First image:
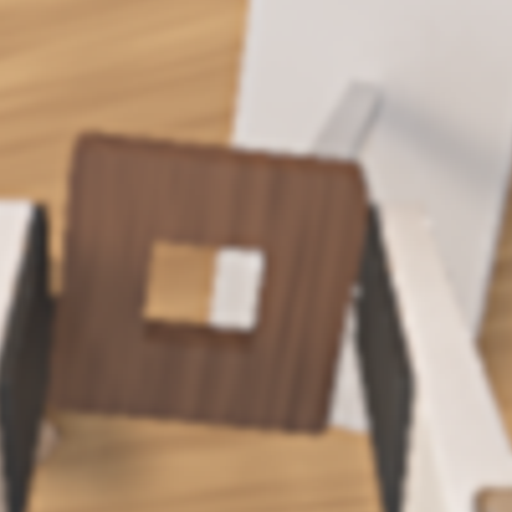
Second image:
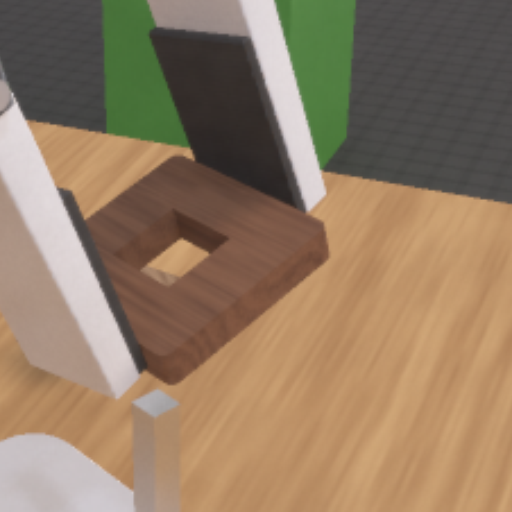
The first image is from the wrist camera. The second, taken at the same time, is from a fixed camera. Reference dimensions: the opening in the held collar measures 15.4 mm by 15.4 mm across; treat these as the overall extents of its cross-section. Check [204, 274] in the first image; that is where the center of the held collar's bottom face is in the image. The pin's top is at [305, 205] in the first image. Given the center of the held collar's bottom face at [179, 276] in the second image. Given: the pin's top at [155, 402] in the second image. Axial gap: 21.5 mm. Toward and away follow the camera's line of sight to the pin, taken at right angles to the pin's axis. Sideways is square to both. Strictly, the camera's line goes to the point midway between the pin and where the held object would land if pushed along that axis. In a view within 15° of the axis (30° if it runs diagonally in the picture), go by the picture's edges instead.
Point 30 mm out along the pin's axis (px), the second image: [154, 262]
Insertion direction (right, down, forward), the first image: [0.28, -0.29, 0.92]
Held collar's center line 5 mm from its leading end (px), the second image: [173, 256]
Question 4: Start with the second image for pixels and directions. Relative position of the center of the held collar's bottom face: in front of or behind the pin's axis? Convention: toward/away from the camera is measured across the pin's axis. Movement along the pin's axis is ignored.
Behind
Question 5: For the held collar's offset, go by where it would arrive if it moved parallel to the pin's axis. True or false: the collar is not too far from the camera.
False
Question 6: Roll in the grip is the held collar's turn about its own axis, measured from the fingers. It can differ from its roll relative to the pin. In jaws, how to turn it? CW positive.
-6.6°
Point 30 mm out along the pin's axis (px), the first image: [260, 288]
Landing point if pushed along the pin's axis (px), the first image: [242, 217]
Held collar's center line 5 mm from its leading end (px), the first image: [204, 291]
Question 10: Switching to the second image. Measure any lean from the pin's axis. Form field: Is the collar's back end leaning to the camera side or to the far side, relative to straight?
The back end leans 10.7° to the camera side.
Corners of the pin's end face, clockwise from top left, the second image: [131, 402], [157, 388], [180, 403], [154, 417]
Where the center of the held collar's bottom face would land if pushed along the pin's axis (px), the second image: [179, 373]
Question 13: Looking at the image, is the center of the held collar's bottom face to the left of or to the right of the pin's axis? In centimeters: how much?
Right, 0.4 cm
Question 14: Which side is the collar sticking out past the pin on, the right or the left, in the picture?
right
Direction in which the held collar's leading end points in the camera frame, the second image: [0.25, 0.74, 0.63]
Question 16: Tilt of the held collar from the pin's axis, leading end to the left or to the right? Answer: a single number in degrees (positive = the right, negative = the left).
12.1
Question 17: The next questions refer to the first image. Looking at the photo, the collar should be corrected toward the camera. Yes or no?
Yes
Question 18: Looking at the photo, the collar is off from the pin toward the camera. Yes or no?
No
